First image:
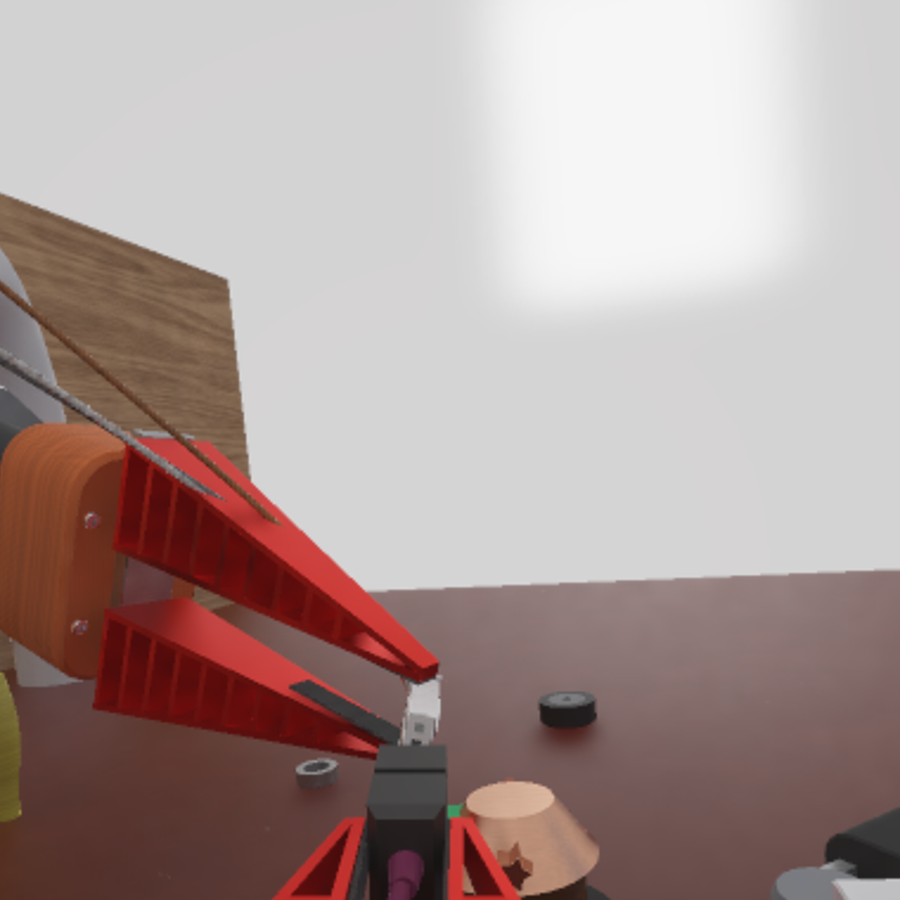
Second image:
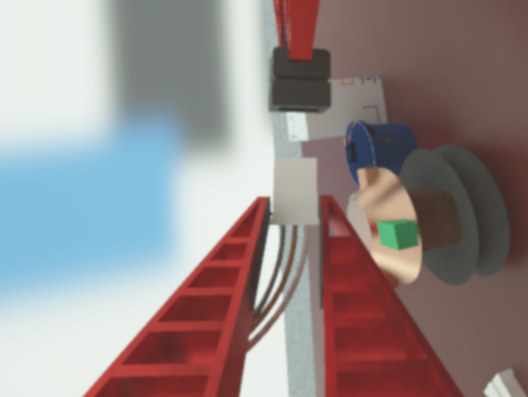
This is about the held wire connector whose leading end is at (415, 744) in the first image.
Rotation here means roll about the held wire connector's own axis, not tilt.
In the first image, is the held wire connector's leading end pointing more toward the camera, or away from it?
Toward
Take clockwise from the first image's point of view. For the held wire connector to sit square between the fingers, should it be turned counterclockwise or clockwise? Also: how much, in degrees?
0°
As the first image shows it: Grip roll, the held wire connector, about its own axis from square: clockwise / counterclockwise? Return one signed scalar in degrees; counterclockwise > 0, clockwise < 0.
0
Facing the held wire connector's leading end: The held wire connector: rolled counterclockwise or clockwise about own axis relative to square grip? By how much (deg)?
0°
